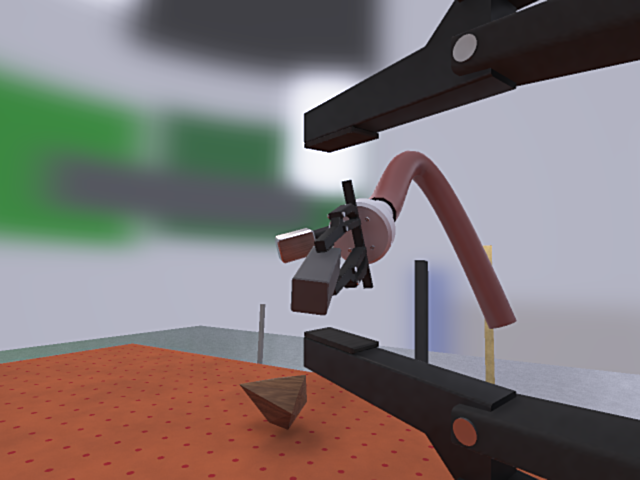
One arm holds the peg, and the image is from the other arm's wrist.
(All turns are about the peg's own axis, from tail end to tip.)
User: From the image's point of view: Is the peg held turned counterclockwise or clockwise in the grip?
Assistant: Clockwise
